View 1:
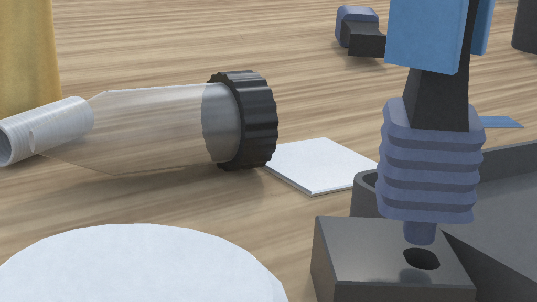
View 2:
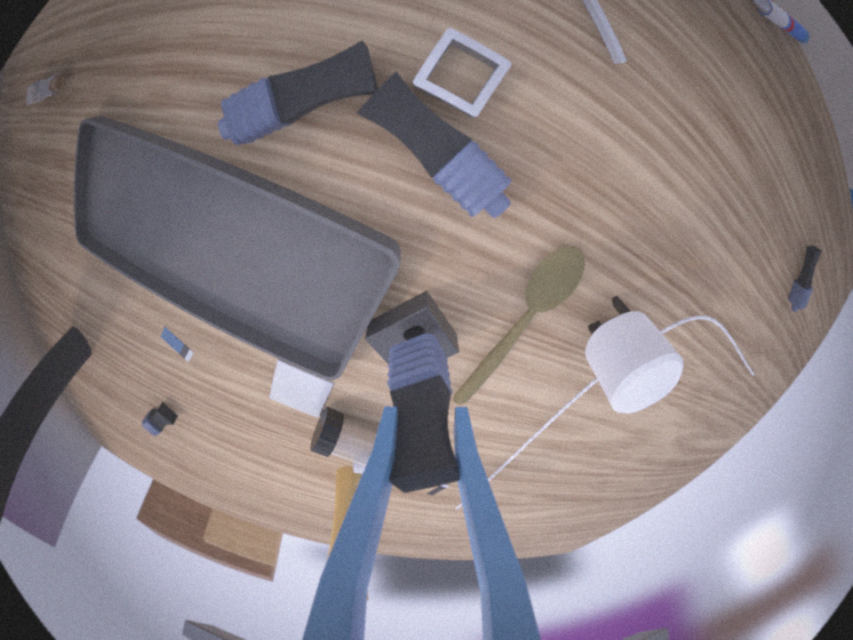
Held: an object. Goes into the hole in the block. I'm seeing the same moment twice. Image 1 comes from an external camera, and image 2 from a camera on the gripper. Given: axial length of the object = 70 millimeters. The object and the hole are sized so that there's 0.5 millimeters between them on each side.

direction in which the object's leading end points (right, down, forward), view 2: [-0.07, -0.56, 0.82]
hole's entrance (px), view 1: (421, 258)
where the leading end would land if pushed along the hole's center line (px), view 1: (414, 260)

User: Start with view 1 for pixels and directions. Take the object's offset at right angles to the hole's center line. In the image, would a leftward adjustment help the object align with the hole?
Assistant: No

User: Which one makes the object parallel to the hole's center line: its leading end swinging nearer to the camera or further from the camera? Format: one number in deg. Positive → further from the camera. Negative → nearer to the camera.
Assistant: -2.6

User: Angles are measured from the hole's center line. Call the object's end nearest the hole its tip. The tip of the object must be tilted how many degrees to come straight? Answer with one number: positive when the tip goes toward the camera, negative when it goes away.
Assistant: +2.6°
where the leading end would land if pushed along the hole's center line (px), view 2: (418, 335)

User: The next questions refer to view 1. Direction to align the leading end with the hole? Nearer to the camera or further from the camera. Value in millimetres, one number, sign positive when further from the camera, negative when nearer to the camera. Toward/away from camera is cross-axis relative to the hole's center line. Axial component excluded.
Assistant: 1.7

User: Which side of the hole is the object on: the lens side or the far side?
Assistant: the lens side
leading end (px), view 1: (418, 235)
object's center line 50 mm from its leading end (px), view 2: (422, 432)
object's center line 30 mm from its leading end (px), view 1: (433, 116)

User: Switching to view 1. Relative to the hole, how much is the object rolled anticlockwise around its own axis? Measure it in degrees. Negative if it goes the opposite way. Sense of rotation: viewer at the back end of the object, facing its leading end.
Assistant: -7.5
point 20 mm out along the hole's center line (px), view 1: (433, 181)
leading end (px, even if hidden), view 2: (418, 343)
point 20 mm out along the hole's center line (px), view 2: (413, 361)

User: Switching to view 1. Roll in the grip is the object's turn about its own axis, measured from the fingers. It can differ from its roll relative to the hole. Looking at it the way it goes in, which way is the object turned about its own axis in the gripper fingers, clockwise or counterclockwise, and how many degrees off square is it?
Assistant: 22.8° counterclockwise

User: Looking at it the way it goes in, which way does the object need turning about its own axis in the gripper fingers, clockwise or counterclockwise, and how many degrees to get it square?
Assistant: 22.8° clockwise
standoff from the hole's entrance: 6.7 mm
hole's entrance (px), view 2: (414, 333)
